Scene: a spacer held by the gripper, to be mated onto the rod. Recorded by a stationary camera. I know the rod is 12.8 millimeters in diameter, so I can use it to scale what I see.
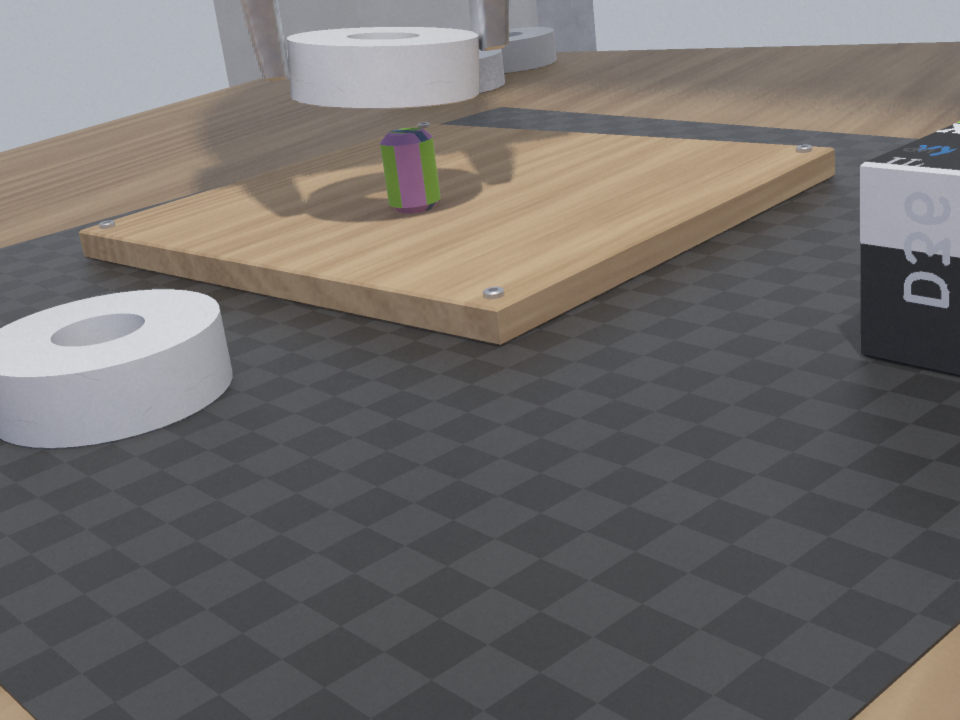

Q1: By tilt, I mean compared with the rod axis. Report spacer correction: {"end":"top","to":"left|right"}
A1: {"end":"top","to":"left"}

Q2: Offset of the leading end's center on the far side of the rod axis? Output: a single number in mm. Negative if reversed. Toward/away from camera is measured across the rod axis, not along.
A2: -3.6

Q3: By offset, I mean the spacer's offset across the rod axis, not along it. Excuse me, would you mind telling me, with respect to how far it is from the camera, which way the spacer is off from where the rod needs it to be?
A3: Too near the camera

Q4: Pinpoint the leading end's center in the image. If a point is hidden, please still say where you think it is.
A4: [385, 94]

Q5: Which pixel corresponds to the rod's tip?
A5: [405, 131]

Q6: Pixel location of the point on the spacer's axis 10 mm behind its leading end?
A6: [383, 51]

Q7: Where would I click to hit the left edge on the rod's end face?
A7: [387, 133]

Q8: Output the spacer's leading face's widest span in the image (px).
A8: 188 px

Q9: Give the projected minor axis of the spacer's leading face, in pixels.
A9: 27 px

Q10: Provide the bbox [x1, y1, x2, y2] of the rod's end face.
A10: [387, 127, 423, 135]

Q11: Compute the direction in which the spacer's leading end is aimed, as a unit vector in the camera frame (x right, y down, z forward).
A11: [0.01, 0.94, 0.34]

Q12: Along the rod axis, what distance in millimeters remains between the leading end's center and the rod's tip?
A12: 9.8 mm

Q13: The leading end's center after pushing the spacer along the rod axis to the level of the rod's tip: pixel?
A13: [391, 136]

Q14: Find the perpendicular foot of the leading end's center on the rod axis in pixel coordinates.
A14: [399, 90]

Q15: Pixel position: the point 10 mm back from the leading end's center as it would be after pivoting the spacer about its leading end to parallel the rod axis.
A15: [379, 51]

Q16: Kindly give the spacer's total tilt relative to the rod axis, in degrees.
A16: 6°
